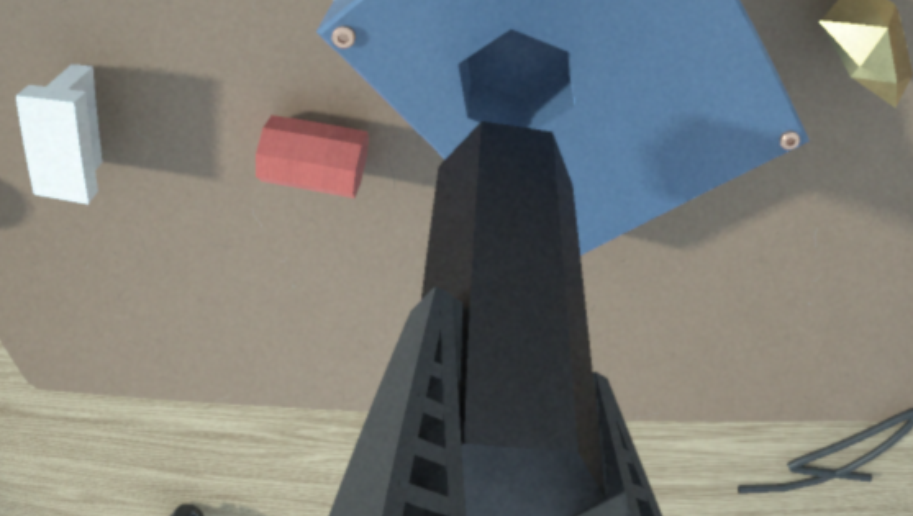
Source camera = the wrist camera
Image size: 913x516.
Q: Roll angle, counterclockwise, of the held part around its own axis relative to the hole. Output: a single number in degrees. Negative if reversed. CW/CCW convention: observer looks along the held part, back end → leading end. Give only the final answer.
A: +14

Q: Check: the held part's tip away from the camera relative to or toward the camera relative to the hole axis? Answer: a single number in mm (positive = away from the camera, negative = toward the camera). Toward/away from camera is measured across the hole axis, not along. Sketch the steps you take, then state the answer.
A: Leading end at x=506, y=175, hole at x=517, y=85
Gap along the axis ≈ 25.6 mm
Pushed straight in, it lands at x=506, y=120
Its miss has a component of 34.0 px away from the camera
Scale that way ≈ 3.2 px/mm
Offset = 34.0 / 3.2 = 10.6 mm
=> +10.6

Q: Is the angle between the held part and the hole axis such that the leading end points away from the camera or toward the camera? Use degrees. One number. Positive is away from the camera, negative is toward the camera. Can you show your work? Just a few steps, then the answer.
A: Leading end at x=506, y=175
50 mm back along its center line: x=505, y=332
If it were straight, that would be at x=507, y=333
The difference has a component of 0.8 px toward the camera
At about 3.44 px/mm, that's 0.8 / 3.44 = 0.2 mm
Its back end leans asin(0.2 / 50) = 0° that way
=> 0

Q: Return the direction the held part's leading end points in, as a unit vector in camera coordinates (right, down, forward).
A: [-0.05, -0.77, 0.64]

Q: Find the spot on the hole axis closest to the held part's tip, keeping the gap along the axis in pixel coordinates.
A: x=518, y=138
